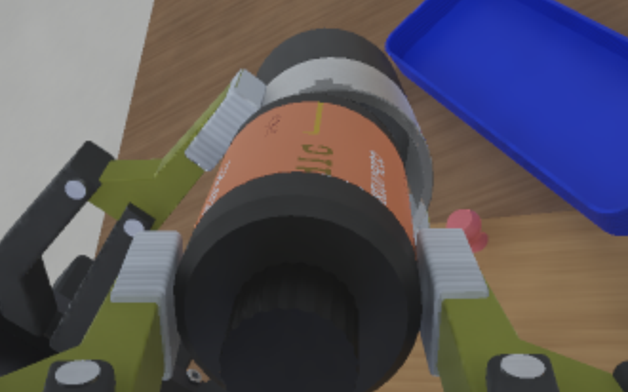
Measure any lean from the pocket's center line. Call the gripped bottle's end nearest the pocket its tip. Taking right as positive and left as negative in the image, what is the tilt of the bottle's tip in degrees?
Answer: 4°
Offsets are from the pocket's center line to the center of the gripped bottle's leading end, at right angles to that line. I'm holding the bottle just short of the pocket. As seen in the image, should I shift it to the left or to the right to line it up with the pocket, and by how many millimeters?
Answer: To the right, 4.1 mm
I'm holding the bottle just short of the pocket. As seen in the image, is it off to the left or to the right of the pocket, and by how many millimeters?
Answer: To the left, 4.1 mm
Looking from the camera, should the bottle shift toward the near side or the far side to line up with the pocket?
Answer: Far side
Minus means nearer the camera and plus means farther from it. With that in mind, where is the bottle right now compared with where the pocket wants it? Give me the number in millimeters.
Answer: -5.6 mm
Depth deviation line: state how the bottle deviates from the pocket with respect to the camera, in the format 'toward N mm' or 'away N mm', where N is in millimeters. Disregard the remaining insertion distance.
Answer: toward 5.6 mm
